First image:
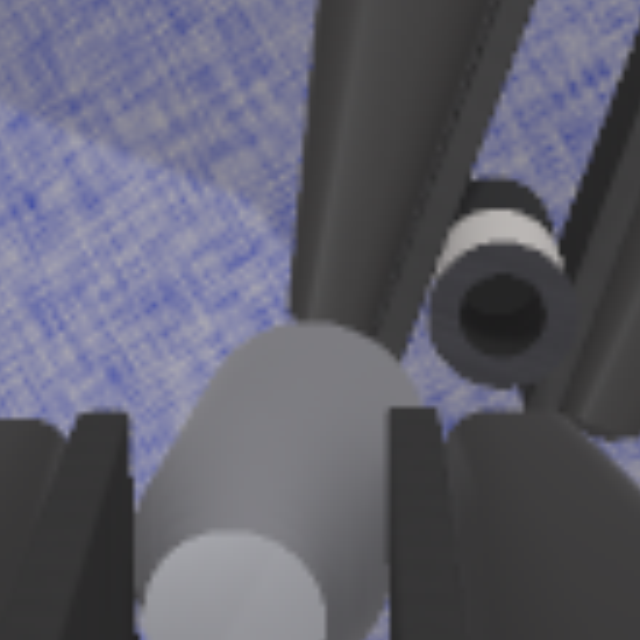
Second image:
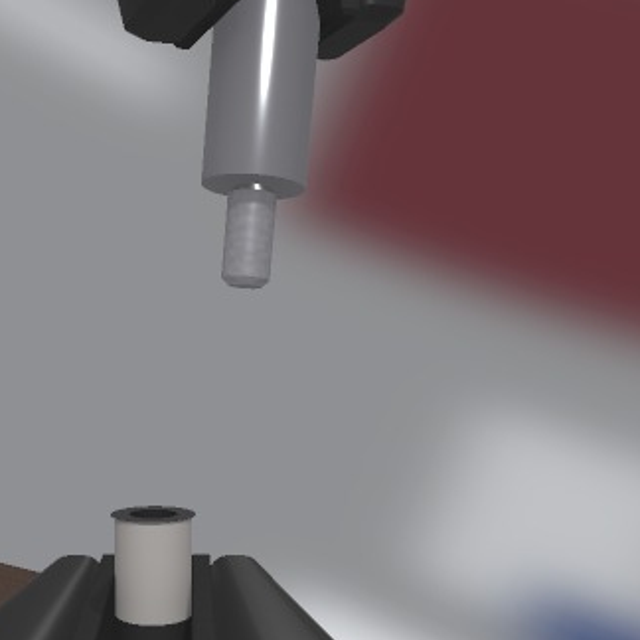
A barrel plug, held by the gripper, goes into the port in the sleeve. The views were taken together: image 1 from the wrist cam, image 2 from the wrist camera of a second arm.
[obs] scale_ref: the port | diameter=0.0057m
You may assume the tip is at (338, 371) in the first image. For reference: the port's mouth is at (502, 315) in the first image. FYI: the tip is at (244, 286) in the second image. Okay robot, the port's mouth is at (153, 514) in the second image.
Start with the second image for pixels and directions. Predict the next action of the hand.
Tilt the barrel plug's rear end 4° to the left and 2° toward the viewer, pivoting on its tip. Move the barrel plug 10.6 mm to the left. Then push it straight in.
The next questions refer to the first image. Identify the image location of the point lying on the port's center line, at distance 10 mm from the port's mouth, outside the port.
(507, 356)
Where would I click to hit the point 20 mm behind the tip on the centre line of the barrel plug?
(288, 491)
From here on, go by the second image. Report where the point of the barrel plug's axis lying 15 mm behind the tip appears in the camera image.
(256, 150)
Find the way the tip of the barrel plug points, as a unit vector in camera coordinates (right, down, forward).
[-0.08, 0.99, 0.09]
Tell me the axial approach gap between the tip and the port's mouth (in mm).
26.3 mm
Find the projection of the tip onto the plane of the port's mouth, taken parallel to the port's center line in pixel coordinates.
(243, 514)
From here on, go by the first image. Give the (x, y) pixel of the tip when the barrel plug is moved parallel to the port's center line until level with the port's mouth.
(352, 260)
